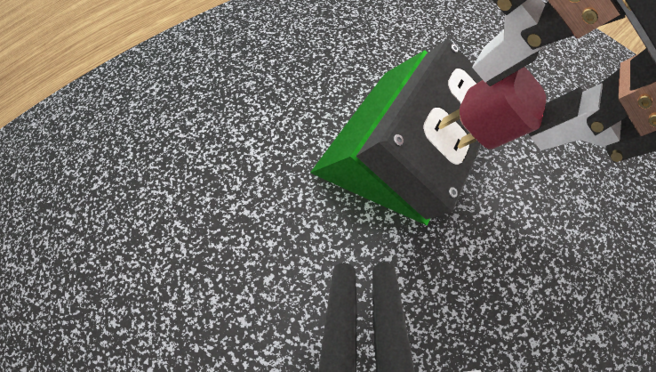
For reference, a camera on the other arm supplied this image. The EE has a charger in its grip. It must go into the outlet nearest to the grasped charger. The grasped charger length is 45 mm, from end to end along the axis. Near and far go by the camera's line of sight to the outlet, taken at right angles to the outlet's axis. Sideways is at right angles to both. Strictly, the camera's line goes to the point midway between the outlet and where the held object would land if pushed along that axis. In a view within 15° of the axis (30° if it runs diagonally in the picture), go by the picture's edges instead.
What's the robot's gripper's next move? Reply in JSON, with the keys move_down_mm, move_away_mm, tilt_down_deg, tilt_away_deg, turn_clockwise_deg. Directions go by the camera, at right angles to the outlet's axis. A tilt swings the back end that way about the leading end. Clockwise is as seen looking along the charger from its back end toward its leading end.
{"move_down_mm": 0.0, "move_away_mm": -0.1, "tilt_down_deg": 0, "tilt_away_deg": 0, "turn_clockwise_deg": 0}

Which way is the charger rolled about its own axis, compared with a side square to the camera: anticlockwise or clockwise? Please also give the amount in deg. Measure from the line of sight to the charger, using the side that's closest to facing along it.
Anticlockwise, 26°
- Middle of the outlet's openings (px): [448, 135]
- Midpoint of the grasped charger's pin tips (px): [450, 133]
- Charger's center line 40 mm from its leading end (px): [520, 97]
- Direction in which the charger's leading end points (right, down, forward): [-0.51, 0.30, 0.80]
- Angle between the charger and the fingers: 0°
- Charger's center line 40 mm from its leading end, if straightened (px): [520, 97]
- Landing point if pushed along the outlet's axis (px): [448, 135]
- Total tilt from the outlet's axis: 0°
